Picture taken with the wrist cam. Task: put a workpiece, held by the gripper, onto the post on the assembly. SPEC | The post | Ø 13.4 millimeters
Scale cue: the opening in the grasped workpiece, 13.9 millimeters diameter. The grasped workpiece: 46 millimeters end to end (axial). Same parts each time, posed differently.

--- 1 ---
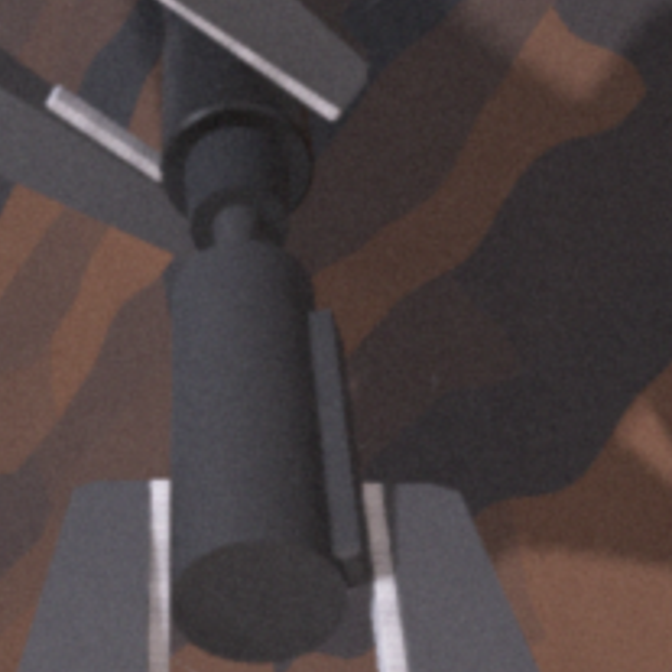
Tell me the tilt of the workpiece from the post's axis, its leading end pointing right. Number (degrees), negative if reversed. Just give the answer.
0
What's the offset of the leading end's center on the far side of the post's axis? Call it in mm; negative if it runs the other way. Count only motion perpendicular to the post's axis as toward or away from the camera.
0.0
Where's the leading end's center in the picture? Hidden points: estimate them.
[243, 296]
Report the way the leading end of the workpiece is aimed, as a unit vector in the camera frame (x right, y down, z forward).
[0.00, -0.59, 0.81]

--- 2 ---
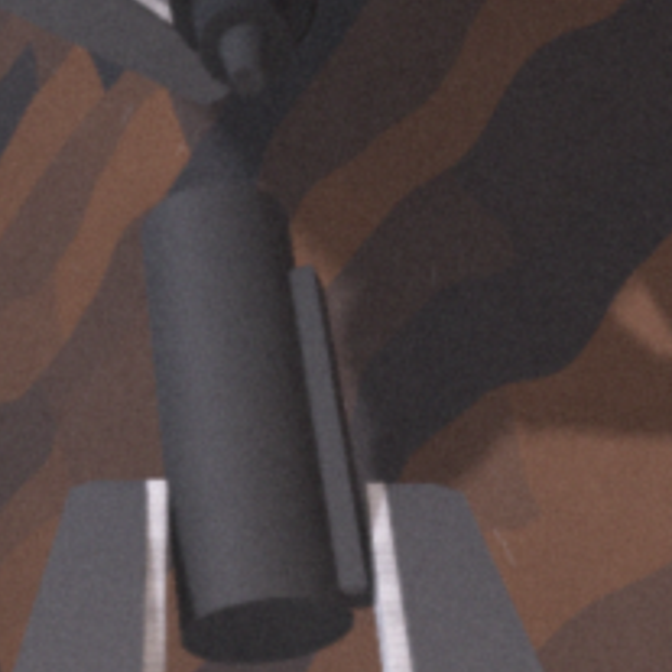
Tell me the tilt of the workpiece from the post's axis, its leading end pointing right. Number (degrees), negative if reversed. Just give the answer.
-4
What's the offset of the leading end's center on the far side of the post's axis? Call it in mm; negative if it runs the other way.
2.6
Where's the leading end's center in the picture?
[214, 227]
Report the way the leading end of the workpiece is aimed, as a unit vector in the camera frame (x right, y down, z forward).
[-0.10, -0.82, 0.56]

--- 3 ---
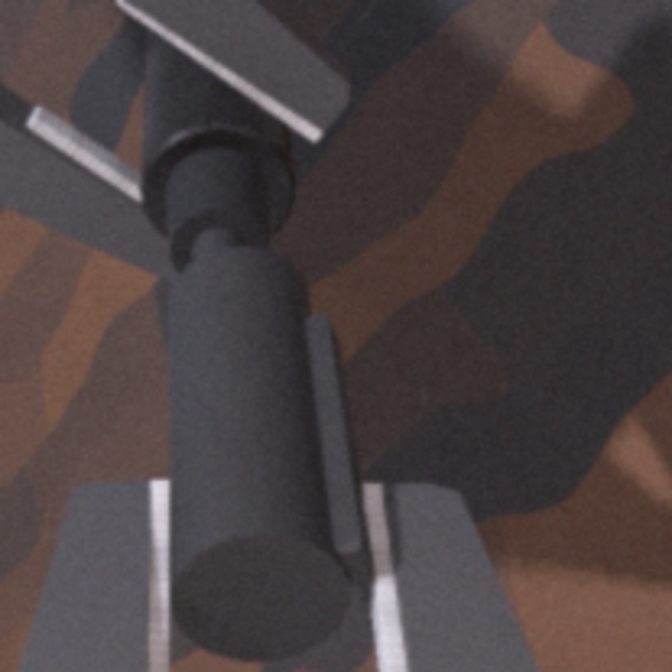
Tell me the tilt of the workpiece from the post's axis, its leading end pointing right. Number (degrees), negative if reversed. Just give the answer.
-1
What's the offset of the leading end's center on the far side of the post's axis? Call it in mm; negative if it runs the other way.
-0.3
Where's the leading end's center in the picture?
[239, 303]
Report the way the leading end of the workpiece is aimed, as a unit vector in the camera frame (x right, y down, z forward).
[-0.02, -0.56, 0.83]

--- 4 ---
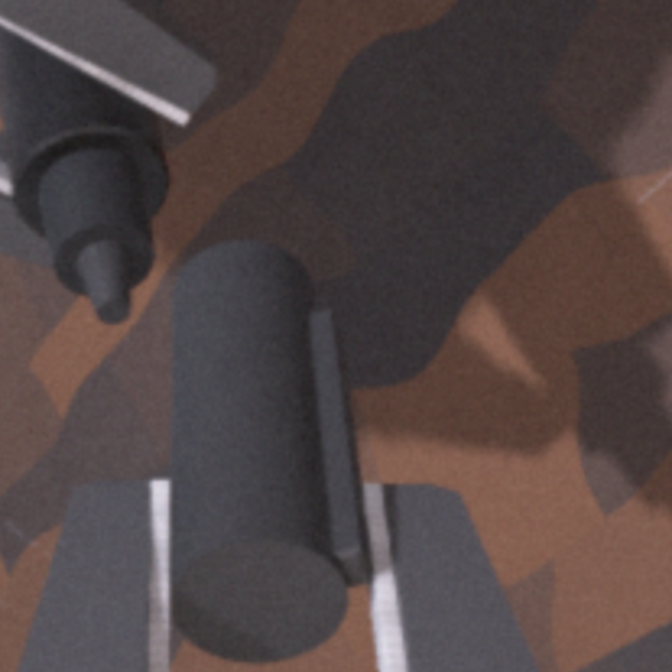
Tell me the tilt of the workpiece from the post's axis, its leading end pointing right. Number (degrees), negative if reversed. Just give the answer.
8
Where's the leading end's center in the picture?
[243, 296]
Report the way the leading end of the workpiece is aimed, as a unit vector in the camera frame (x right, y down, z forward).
[0.00, -0.59, 0.81]

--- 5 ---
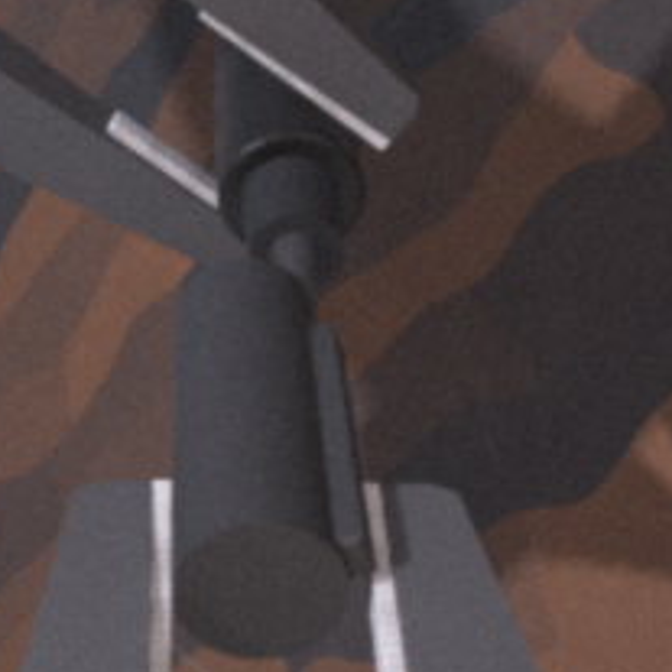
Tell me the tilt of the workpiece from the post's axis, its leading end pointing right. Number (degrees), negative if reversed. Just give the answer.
0
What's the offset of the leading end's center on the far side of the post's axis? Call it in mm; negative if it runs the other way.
-5.5
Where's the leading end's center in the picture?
[245, 317]
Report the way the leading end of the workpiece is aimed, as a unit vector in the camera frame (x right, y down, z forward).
[0.00, -0.51, 0.86]
